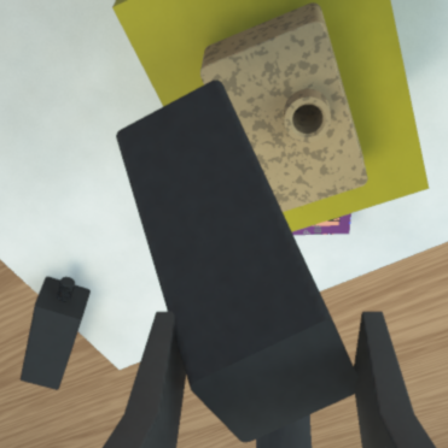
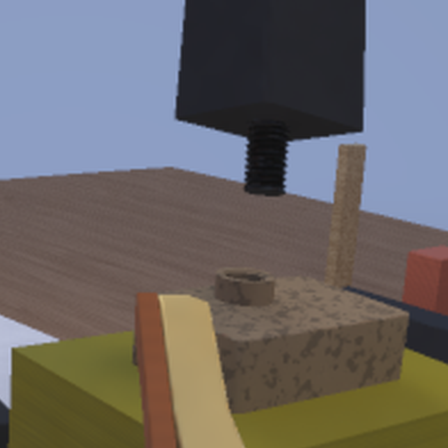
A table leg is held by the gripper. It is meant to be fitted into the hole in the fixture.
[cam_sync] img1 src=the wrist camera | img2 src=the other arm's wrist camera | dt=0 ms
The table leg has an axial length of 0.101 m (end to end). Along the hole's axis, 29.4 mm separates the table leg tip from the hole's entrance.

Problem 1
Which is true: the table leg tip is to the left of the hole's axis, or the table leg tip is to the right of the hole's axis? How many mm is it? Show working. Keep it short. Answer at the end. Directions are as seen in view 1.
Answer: Tip at (180, 122), hole at (307, 120)
Gap along the axis ≈ 29.4 mm
Pushed straight in, it lands at (189, 81)
Its miss has a component of 120.4 px to the left
Scale that way ≈ 2.93 px/mm
Offset = 120.4 / 2.93 = 41.1 mm
Answer: 41.1 mm left
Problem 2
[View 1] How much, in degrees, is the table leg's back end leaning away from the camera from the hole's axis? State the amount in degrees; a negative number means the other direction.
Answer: +4
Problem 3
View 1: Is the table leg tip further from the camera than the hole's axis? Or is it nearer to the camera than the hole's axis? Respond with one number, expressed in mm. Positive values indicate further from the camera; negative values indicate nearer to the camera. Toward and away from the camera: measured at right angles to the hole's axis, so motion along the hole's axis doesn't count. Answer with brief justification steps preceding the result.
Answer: View 1: tip at (180, 122), hole at (307, 120)
View 2: tip at (264, 192), hole at (245, 274)
Let g be the gap along the axis, d the offset away from view 1's camera, and s the offset to the right in view 1
s ≈ -41.1 mm
In view 1 it looks -4.2 mm out along the axis: 0.43 g + 0.88 d + 0.19 s = -4.2
In view 2 it looks 18.8 mm out along the axis: 0.97 g + 0.07 d + 0.22 s = 18.8
Solving: g = 29.4 mm, d = -10.3 mm
Answer: -10.3
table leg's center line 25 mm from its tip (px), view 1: (198, 170)
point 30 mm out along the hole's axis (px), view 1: (311, 164)
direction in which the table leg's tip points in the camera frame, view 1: [-0.29, -0.77, 0.57]
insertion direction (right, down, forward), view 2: [-0.05, 0.95, 0.31]
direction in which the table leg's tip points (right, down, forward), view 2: [-0.08, 1.00, 0.01]
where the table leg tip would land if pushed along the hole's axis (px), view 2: (252, 317)
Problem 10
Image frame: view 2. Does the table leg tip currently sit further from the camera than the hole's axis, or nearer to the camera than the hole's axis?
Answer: nearer
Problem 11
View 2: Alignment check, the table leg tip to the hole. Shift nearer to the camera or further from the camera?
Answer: further
